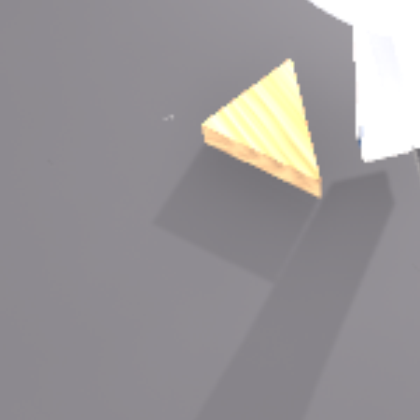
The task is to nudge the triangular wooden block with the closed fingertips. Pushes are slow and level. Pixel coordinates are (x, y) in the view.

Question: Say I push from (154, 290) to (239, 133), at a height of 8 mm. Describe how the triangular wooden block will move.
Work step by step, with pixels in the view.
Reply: In the view, it goes mostly up.
The center of mass is at (271, 129).
The push's line passes left of the center of mass.
Pushing up, left of the center of mass, turns it clockwise.
Answer: It slides, and turns clockwise by about 35° (seen from above).
